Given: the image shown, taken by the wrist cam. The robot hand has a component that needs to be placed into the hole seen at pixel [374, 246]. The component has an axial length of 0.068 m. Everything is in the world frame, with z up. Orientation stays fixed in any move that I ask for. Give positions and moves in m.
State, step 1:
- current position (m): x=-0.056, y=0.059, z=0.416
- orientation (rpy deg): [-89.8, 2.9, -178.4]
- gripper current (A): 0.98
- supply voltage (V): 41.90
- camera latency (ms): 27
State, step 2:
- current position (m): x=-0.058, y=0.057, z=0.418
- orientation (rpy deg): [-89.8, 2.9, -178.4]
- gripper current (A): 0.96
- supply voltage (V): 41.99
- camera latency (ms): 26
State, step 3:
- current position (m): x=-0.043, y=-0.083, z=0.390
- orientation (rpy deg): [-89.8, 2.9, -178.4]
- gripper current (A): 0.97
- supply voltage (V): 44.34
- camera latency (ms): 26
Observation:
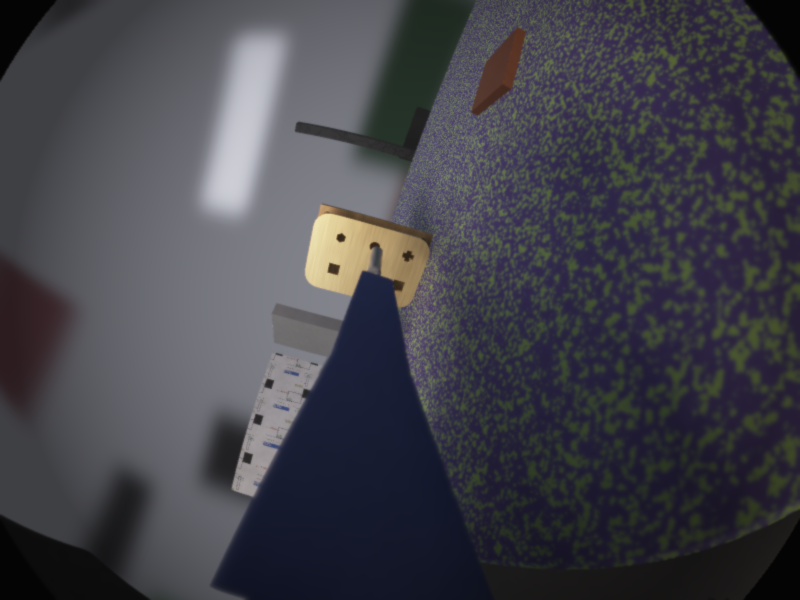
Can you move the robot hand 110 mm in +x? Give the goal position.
x=0.067, y=-0.083, z=0.390

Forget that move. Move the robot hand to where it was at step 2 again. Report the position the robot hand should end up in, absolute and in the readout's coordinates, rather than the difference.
x=-0.058, y=0.057, z=0.418
